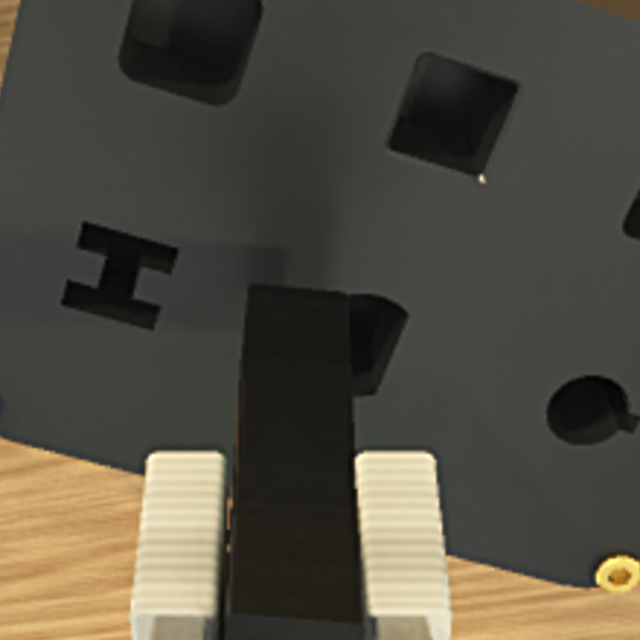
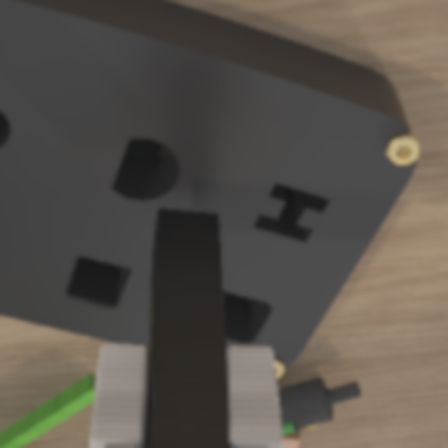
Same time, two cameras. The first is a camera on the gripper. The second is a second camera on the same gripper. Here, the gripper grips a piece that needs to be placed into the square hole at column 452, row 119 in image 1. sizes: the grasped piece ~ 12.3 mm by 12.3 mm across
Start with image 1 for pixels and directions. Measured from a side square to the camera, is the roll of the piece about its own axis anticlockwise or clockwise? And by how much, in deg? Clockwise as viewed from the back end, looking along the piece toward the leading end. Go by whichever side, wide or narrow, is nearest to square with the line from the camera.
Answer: 6° clockwise
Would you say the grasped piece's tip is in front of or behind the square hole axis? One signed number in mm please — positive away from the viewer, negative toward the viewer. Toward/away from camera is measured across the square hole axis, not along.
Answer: 20.3
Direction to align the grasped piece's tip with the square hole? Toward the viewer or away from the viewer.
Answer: toward
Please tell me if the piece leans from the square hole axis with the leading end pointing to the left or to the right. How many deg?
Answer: 1° right
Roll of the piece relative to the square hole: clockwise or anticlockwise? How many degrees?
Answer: 12° anticlockwise
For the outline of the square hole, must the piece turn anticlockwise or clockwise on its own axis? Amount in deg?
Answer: 12° clockwise
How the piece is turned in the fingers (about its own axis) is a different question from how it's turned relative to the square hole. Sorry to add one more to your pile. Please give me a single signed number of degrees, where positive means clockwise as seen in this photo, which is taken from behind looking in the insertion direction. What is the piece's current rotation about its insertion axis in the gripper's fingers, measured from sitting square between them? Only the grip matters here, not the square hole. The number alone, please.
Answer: 6
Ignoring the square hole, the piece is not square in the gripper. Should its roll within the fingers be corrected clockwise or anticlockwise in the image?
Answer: Anticlockwise
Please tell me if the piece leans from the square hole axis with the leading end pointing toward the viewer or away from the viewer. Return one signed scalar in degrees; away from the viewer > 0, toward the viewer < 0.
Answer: -1
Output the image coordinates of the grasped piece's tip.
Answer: (293,331)
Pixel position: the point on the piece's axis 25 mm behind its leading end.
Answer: (291,443)
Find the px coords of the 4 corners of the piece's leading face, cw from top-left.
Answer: (248,282), (348,292), (336,377), (239,368)
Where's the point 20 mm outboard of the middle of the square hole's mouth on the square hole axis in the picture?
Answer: (470,185)
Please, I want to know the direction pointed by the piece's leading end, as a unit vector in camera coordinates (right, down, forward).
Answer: [0.01, -0.58, 0.82]
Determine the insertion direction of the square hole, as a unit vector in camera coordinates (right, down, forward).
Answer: [-0.01, -0.56, 0.83]
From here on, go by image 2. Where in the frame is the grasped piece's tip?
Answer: (185,234)
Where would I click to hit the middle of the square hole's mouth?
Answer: (98,283)
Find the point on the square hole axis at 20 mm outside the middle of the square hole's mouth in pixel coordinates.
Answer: (90,347)
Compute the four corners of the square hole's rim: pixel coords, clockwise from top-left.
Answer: (78,257), (132,270), (117,309), (65,296)
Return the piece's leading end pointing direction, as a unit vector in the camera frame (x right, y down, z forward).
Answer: [-0.01, -0.72, 0.69]
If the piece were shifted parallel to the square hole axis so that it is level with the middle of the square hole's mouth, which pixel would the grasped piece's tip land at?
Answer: (185,202)
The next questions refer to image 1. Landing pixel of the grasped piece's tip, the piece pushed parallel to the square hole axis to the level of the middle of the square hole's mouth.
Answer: (292,291)
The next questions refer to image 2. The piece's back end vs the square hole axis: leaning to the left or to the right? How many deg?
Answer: 1° right
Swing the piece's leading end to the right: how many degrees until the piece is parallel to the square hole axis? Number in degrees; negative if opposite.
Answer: 1
